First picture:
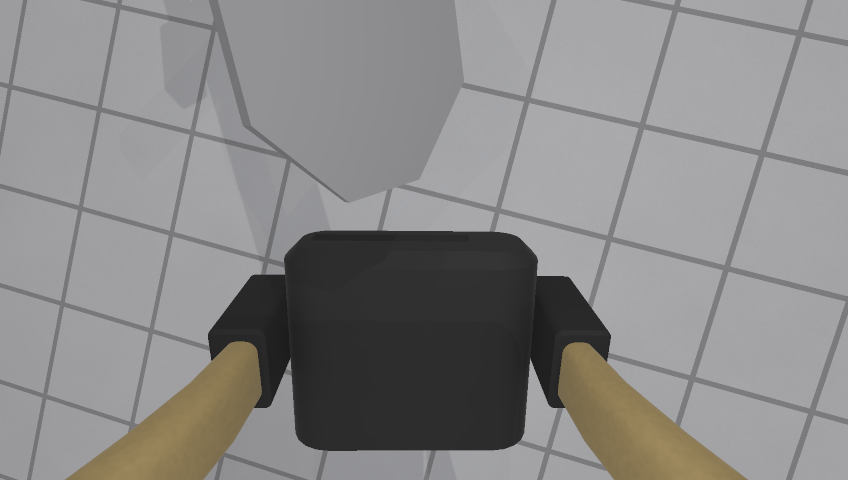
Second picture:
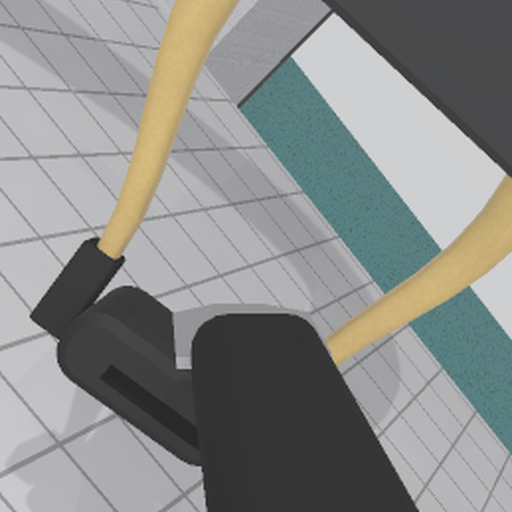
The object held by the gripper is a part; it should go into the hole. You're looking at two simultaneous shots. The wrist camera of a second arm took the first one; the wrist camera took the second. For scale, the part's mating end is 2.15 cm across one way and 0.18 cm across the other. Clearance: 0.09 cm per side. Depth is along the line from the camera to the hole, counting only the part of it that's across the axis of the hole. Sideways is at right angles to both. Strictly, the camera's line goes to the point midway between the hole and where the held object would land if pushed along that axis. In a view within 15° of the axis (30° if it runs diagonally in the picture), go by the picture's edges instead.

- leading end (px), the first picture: [383, 190]
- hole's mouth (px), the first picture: [391, 237]
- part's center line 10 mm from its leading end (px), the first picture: [362, 76]
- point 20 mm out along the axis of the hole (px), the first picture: [390, 99]
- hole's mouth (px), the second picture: [157, 409]
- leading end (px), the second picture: [237, 306]
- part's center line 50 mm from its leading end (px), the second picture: [268, 400]
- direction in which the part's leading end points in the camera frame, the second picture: [-0.22, -0.37, 0.90]
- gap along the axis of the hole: 12.1 mm
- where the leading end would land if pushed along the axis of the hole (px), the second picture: [244, 293]
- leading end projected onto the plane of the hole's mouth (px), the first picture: [384, 311]
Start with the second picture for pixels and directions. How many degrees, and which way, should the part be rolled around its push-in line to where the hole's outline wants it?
37° clockwise.
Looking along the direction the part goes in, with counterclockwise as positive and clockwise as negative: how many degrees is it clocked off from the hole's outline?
37°
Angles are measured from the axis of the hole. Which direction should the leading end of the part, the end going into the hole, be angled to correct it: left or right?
right
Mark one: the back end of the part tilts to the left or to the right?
right
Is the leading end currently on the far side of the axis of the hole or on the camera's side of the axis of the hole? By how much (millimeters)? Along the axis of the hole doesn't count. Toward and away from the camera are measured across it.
camera's side, 27.3 mm
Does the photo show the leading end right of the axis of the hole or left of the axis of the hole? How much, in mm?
right, 2.7 mm
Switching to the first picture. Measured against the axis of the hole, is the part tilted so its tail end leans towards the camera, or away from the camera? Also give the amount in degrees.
towards, 4 degrees
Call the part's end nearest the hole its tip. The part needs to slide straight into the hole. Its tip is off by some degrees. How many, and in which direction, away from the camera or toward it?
4 degrees, away from the camera.
